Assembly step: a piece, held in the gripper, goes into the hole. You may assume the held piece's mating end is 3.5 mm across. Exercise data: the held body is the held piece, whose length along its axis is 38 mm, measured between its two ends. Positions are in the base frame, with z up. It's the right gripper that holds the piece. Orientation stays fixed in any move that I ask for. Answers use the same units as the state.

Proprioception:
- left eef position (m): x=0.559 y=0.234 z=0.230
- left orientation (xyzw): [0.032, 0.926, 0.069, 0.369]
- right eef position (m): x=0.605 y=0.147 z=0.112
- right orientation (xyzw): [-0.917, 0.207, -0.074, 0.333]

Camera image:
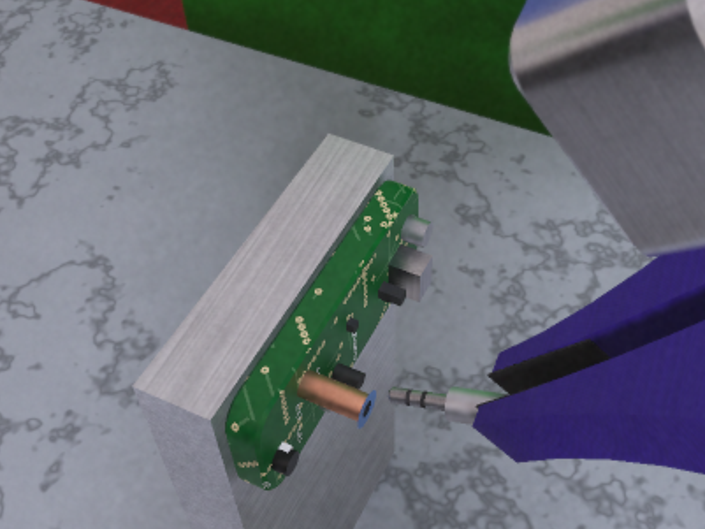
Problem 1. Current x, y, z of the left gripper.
x=0.559 y=0.234 z=0.230
